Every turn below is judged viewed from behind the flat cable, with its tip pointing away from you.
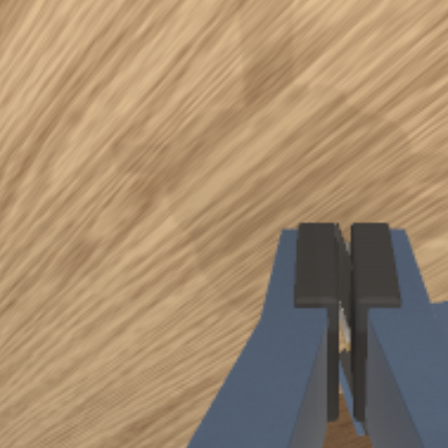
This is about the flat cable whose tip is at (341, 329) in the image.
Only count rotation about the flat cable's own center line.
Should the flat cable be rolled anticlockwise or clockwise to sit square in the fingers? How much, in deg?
15 deg clockwise
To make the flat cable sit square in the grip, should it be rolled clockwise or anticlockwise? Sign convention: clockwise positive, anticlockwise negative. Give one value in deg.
15
